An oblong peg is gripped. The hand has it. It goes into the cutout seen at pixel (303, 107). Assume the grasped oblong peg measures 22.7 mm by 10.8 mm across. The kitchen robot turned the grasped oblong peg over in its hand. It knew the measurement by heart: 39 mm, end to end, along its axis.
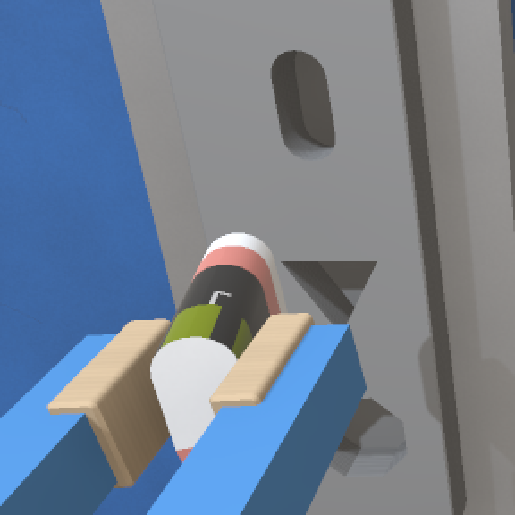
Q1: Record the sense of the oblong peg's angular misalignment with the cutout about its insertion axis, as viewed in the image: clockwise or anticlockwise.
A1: anticlockwise

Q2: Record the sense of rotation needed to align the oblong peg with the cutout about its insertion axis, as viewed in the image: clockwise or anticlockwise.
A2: clockwise

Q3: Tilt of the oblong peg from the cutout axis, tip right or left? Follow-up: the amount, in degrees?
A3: Left, 16°

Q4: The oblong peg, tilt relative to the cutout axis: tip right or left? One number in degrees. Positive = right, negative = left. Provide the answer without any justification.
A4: -16

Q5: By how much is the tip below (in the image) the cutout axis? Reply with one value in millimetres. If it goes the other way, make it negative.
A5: 25.0

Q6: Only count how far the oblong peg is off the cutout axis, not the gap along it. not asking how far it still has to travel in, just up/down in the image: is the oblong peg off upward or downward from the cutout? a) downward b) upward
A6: a

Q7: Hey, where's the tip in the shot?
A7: x=248, y=292

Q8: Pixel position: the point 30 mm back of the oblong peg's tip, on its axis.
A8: x=219, y=376

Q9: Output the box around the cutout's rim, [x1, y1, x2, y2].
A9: [271, 51, 335, 160]

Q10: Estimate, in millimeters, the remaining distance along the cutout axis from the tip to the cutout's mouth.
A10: 37.6 mm

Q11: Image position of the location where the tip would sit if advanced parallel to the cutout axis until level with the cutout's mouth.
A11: x=324, y=221
